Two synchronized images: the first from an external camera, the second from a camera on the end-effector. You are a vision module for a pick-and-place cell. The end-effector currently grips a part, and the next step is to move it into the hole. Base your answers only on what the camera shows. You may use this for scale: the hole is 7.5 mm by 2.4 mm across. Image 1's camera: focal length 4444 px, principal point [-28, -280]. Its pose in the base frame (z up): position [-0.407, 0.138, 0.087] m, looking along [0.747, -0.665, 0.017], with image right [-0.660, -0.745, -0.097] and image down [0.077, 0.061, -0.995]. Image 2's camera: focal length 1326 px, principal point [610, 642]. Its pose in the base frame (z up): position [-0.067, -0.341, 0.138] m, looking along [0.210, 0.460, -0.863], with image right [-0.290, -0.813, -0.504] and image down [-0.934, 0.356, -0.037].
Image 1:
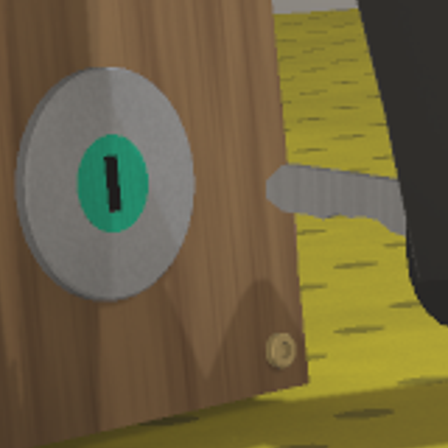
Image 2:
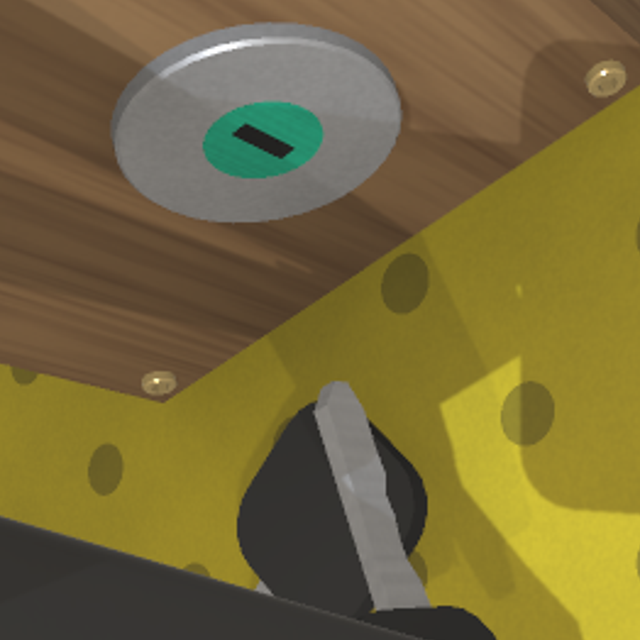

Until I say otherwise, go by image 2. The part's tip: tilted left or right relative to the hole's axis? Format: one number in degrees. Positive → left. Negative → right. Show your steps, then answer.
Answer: Tip at [334, 385]
20 mm back along its center line: [391, 564]
If it were straight, that would be at [383, 561]
The difference has a component of 6.8 px right
At about 9.89 px/mm, that's 6.8 / 9.89 = 0.7 mm
Its rear end leans asin(0.7 / 20) = 2° that way, so its tip points left
Final answer: 2

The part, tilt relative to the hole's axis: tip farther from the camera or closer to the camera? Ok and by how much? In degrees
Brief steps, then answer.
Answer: If it were straight, the part would be seen about 64° from end-on
It's seen about 70° from end-on
Its rear end leans 70 - 64 = 6° farther from the camera, so its tip points closer to the camera
Final answer: Closer, 6°
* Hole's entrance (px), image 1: [112, 183]
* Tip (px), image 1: [271, 189]
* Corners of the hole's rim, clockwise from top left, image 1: [103, 156], [116, 154], [122, 210], [109, 213]
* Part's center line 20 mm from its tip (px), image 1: [383, 205]
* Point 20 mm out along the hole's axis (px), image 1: [218, 183]
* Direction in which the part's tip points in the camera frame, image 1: [-0.64, -0.02, 0.77]
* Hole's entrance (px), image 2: [263, 141]
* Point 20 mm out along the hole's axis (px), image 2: [308, 303]
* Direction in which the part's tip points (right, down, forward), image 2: [-0.31, -0.94, 0.11]
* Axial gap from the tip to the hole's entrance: 29.5 mm
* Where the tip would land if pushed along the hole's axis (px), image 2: [267, 143]
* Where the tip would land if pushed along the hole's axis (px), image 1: [112, 188]

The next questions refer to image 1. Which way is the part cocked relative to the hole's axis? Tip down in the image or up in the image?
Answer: Up
